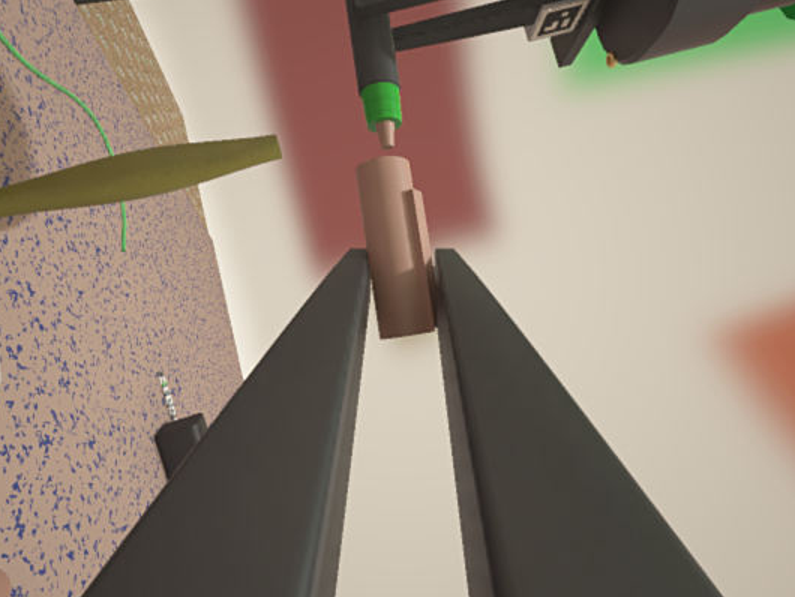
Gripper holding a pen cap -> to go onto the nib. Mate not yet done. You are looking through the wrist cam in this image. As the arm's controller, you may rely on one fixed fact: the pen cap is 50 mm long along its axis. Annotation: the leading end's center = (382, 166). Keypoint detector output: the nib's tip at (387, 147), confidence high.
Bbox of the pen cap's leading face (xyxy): [355, 155, 408, 176]
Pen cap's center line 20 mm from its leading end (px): (392, 232)
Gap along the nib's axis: 4.5 mm
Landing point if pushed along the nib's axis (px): (379, 151)

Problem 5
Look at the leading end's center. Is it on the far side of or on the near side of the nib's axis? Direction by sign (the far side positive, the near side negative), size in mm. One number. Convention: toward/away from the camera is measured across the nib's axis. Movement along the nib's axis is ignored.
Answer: 2.2

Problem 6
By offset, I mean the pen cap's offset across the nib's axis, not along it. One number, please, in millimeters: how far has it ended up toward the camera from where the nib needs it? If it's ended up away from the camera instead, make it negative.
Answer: -2.2 mm

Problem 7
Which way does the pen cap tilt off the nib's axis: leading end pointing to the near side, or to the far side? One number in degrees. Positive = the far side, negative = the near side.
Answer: -0.2
